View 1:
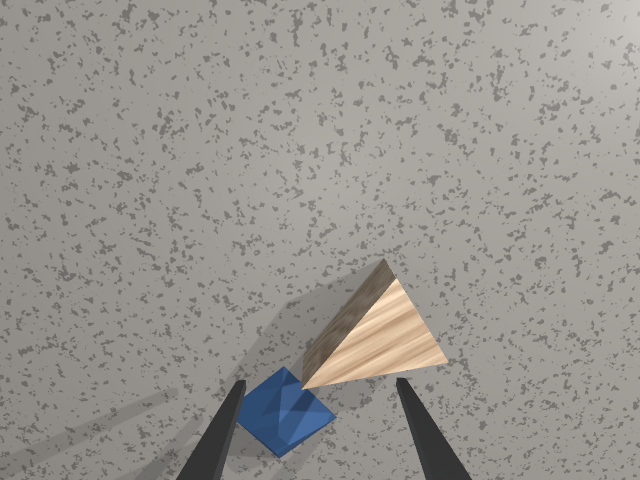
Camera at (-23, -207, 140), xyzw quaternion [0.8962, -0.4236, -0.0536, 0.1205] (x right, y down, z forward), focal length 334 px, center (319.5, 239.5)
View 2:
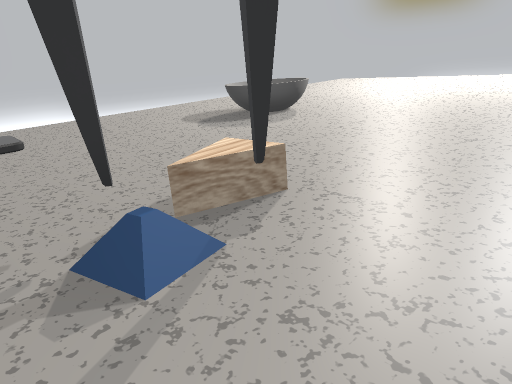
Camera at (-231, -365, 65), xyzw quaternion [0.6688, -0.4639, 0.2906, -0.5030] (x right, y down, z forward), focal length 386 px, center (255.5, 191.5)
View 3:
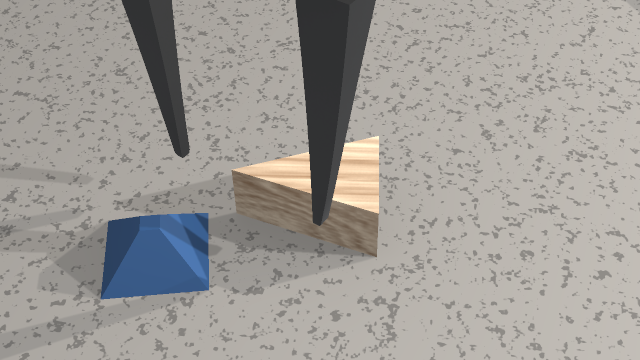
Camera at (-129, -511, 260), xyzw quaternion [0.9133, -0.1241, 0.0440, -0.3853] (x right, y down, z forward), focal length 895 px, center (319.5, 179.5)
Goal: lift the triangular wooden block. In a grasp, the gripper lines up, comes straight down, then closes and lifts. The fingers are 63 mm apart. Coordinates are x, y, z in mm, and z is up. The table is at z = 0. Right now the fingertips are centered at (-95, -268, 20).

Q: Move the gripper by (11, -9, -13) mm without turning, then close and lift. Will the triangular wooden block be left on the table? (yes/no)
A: no

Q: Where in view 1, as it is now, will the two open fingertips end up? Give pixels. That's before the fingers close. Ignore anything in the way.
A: (283, 358) and (421, 356)

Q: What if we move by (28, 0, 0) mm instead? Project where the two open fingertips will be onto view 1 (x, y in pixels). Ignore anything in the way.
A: (287, 336) and (444, 334)
